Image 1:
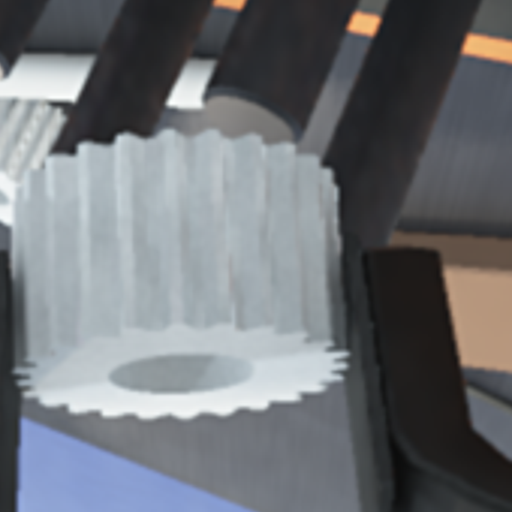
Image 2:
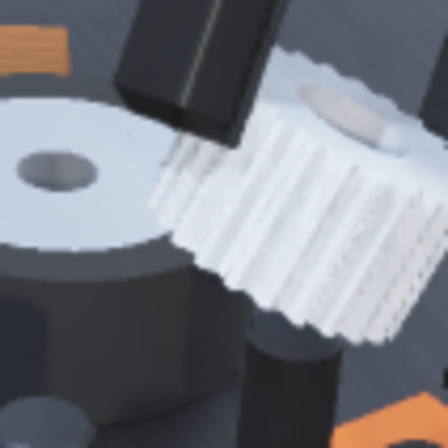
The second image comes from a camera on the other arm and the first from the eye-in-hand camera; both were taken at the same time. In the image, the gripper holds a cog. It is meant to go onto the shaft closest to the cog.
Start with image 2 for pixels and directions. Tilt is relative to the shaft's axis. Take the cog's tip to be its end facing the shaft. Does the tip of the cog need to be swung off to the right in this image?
Yes.
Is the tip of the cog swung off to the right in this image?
No.
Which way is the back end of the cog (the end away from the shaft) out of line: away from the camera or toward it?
Away from the camera
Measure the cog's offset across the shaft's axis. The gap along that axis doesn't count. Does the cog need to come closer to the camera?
No.
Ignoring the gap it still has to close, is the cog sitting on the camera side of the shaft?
Yes
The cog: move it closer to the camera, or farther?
Farther
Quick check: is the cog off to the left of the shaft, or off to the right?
It's off to the left.
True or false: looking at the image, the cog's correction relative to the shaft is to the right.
True
